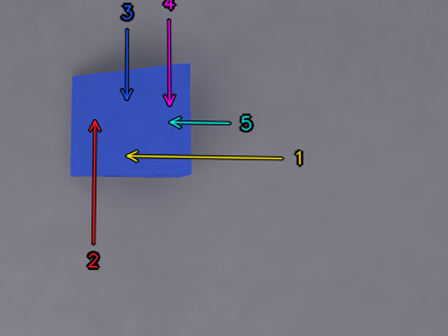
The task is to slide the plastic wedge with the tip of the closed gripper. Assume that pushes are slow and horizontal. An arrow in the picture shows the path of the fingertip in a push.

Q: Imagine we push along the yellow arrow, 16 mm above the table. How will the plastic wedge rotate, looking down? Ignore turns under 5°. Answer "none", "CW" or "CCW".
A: CW
